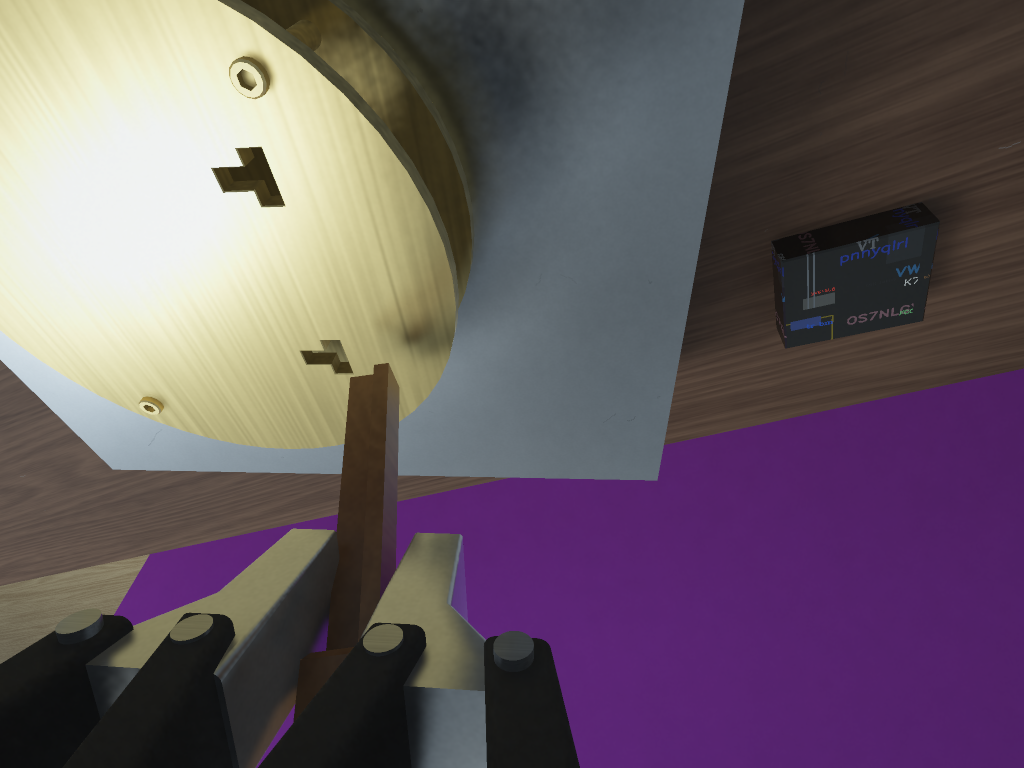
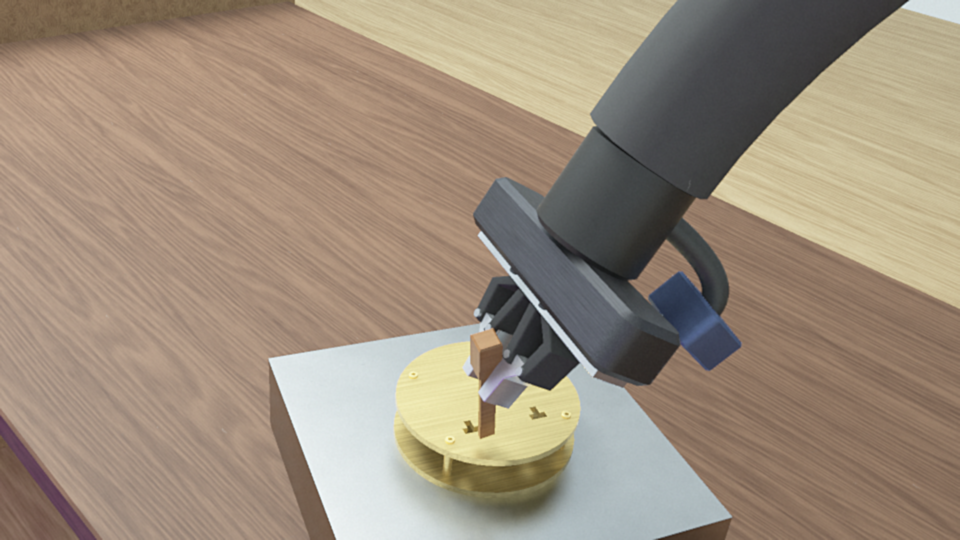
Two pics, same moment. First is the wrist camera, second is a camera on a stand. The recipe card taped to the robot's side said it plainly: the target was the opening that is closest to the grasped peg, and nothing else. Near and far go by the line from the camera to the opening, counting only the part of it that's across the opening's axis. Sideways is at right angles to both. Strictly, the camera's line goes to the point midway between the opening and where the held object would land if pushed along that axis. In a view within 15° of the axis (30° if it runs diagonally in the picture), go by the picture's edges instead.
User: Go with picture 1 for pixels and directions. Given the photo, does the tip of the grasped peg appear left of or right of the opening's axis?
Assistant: Right
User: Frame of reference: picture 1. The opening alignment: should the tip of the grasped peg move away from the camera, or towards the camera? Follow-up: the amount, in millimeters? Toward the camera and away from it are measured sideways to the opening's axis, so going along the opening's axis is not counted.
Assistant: Away, 9.3 mm
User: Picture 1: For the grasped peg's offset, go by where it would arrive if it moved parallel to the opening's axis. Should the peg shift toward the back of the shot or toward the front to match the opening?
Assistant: Toward the back
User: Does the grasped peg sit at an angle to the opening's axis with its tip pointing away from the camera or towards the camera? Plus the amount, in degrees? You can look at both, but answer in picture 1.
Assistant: Towards, 2.8°
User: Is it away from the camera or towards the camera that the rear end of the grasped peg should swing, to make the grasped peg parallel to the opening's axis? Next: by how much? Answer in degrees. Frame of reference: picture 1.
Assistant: Towards, 2.8°
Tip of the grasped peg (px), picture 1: (373, 378)
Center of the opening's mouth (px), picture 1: (324, 357)
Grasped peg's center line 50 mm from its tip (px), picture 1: (359, 624)
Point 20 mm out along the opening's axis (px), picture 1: (293, 423)
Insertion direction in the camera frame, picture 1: [0.08, -0.70, 0.70]
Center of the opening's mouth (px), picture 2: (470, 426)
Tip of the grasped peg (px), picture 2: (484, 430)
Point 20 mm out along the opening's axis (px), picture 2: (473, 399)
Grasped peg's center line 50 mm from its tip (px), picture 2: (485, 374)
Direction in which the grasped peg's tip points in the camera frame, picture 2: [-0.01, 0.71, 0.70]
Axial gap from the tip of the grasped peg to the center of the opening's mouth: 8.6 mm
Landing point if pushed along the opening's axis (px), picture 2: (482, 441)
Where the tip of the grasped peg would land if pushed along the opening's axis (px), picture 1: (383, 352)
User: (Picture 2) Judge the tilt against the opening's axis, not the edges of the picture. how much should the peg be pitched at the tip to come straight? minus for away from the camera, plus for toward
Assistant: +13.4°
